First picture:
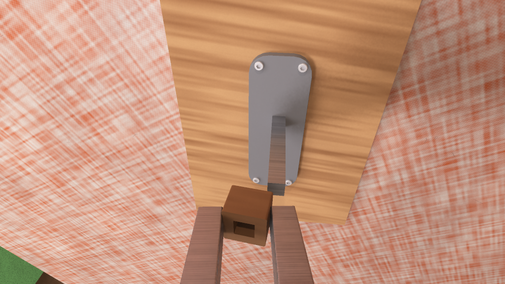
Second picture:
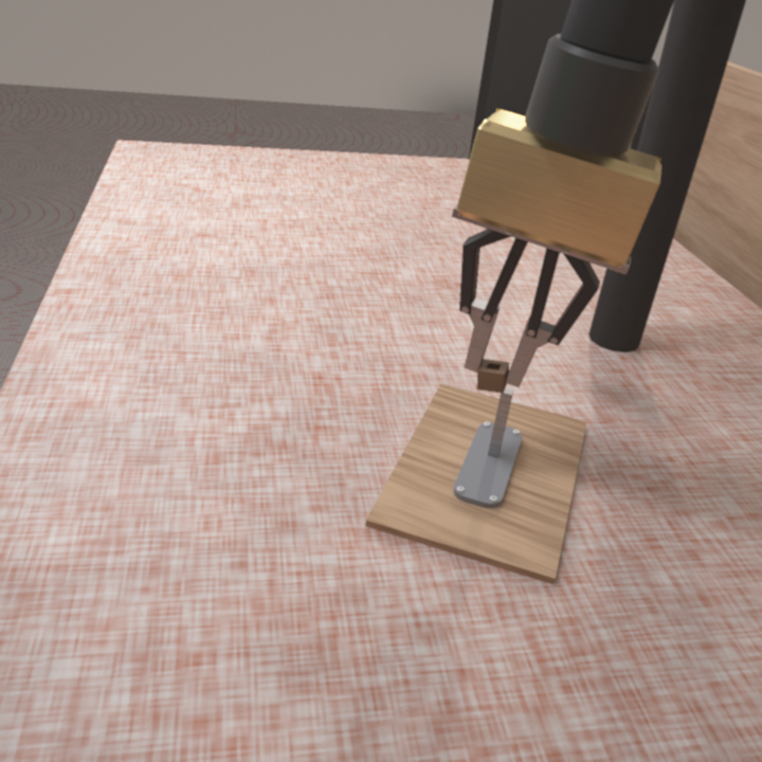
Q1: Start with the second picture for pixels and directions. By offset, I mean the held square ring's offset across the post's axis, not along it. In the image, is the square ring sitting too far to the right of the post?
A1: No
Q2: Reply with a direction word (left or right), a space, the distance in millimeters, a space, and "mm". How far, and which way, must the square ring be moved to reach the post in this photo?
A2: right 11 mm
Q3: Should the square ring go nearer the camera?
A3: No
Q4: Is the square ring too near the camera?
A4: Yes
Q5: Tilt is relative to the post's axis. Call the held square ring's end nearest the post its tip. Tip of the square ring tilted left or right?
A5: Right
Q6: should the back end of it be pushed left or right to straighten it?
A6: right
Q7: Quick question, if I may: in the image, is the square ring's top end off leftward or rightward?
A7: It is off 7° leftward.
